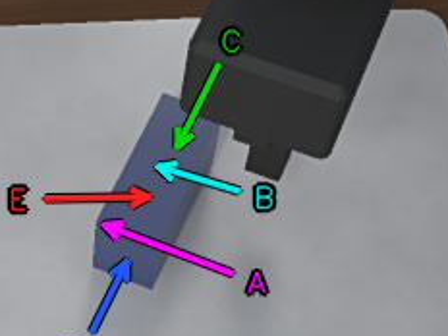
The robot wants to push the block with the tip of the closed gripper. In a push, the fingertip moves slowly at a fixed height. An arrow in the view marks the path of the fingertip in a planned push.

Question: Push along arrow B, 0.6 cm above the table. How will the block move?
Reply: It slides, and turns counterclockwise by about 35° (seen from above).
